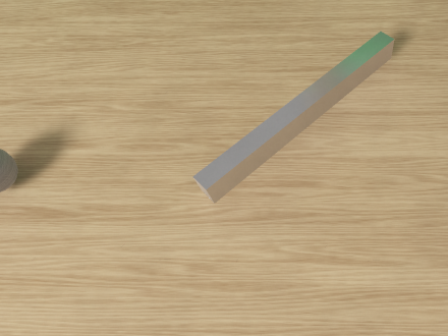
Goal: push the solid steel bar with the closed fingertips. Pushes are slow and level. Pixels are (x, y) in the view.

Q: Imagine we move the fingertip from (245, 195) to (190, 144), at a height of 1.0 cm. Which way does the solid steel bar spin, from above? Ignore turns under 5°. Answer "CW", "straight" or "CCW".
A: CW
